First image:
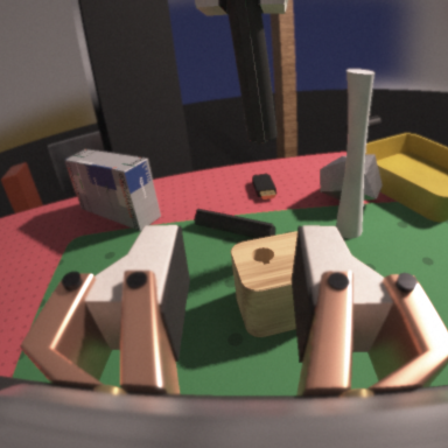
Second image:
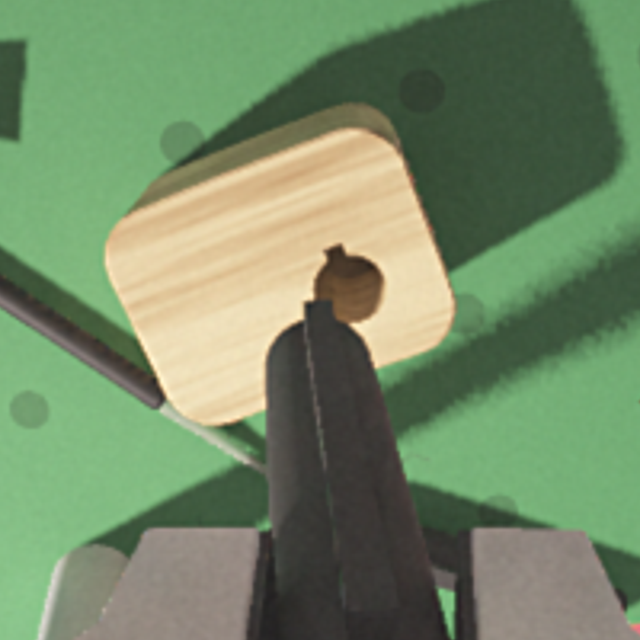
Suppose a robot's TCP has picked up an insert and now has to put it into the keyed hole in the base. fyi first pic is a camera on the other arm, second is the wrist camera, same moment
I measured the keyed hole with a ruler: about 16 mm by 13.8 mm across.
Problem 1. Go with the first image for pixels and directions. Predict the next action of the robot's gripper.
Tilt the insert's tail end 4° right, pivoting on its tip. Roll it 20° counterclockwise, as seen from its tail end. Shift the insert 3 mm left and 12 mm away from the camera. Then guide it straight in.
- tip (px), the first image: (262, 137)
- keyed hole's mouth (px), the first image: (262, 254)
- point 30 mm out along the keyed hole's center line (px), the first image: (260, 211)
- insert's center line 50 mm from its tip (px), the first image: (246, 27)
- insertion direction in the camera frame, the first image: [0.08, 0.74, 0.67]
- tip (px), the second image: (318, 366)
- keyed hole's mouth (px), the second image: (349, 289)
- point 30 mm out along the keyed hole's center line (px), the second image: (351, 338)
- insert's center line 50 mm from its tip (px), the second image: (350, 566)
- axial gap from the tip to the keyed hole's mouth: 77 mm
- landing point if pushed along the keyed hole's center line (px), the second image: (324, 229)
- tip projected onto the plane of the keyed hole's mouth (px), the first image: (269, 267)
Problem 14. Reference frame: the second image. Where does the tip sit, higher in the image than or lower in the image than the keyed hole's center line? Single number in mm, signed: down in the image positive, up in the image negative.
-12
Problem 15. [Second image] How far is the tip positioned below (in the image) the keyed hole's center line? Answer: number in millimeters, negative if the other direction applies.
-12
